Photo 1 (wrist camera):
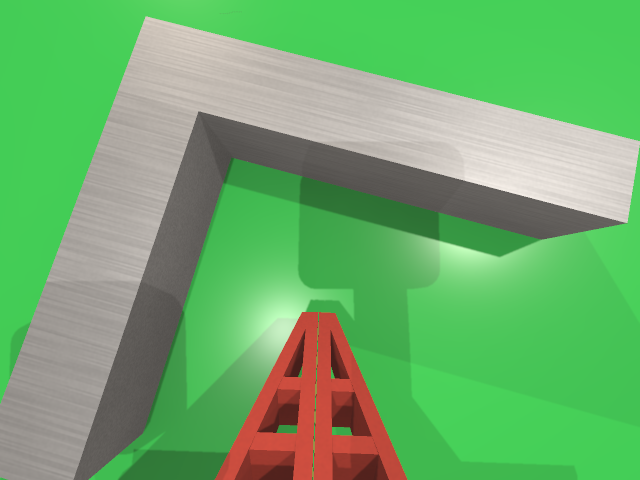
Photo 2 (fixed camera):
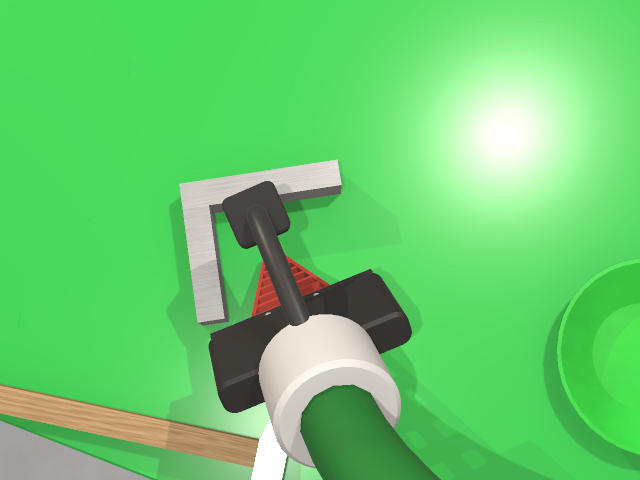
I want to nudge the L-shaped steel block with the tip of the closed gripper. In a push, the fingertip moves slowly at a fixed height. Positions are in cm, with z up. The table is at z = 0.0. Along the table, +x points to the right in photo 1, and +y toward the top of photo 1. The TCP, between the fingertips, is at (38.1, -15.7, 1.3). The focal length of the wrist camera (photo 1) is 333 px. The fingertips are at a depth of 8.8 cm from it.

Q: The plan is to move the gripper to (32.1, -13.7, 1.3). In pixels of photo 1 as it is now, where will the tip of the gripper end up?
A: (97, 252)

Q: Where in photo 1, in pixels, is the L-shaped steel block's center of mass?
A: (272, 196)

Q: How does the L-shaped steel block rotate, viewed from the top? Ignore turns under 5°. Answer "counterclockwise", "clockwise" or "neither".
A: clockwise
